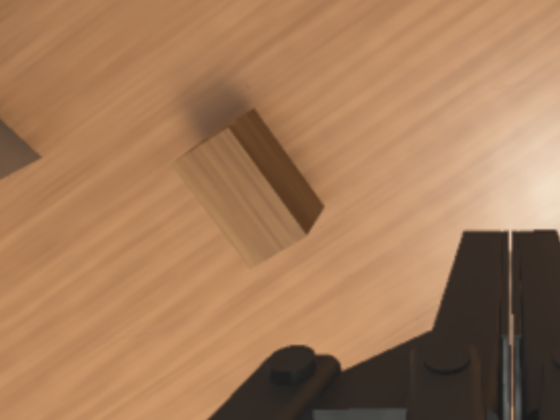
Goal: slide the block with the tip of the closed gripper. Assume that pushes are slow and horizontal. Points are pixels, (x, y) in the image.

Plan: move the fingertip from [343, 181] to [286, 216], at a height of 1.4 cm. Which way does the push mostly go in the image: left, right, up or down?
left

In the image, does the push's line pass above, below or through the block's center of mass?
Below it

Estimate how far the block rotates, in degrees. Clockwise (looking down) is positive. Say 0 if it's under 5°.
36
